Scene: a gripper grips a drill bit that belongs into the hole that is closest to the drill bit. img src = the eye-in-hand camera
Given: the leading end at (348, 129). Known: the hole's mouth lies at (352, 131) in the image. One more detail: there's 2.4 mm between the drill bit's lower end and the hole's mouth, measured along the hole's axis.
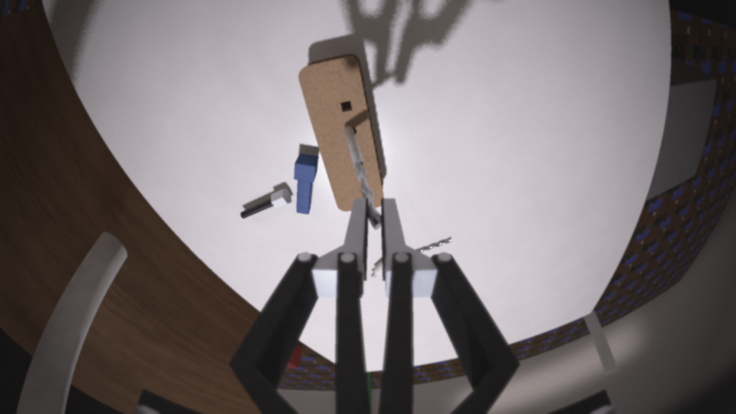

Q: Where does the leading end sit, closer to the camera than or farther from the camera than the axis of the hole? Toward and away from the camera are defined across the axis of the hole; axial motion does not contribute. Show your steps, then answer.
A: Leading end at (348, 129), hole at (352, 131)
Gap along the axis ≈ 2.4 mm
Pushed straight in, it lands at (348, 128)
Its miss has a component of 2.8 px closer to the camera
Scale that way ≈ 1.36 px/mm
Offset = 2.8 / 1.36 = 2.1 mm
=> Closer
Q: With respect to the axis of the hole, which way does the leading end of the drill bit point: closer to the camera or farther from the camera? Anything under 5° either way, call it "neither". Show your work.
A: Leading end at (348, 129)
50 mm back along its center line: (365, 186)
If it were straight, that would be at (340, 168)
The difference has a component of 17.1 px farther from the camera
At about 1.62 px/mm, that's 17.1 / 1.62 = 10.6 mm
Its tail end leans asin(10.6 / 50) = 12° that way, so its leading end points closer to the camera
=> Closer
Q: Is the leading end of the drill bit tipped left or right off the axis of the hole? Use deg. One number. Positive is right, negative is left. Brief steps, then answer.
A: Leading end at (348, 129)
50 mm back along its center line: (365, 186)
If it were straight, that would be at (340, 168)
The difference has a component of 28.9 px right
At about 1.93 px/mm, that's 28.9 / 1.93 = 15.0 mm
Its tail end leans asin(15.0 / 50) = 17° that way, so its leading end points left
=> -17
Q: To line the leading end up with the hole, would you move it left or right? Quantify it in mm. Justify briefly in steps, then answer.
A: Leading end at (348, 129), hole at (352, 131)
Gap along the axis ≈ 2.4 mm
Pushed straight in, it lands at (348, 128)
Its miss has a component of 4.1 px left
Scale that way ≈ 1.49 px/mm
Offset = 4.1 / 1.49 = 2.8 mm
=> Right, 2.8 mm
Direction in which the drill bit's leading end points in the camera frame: [-0.25, -0.80, 0.55]
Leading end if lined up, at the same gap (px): (351, 132)
